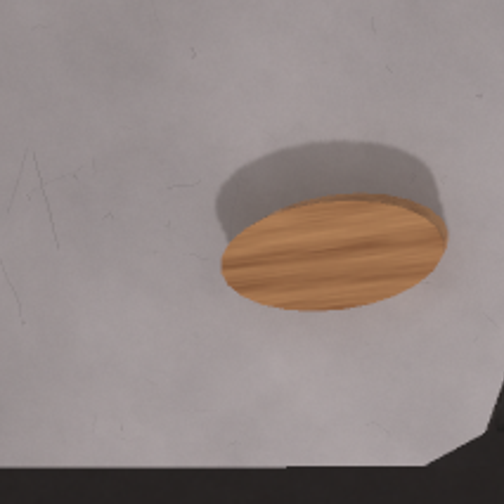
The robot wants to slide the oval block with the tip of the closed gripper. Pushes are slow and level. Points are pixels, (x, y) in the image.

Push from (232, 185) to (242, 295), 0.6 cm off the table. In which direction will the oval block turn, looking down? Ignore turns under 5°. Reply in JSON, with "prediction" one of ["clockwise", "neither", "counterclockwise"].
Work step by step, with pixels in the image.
In the image, it goes mostly down.
The center of mass is at (336, 251).
The push's line passes left of the center of mass.
Pushing down, left of the center of mass, turns it counterclockwise.
Answer: {"prediction": "counterclockwise"}
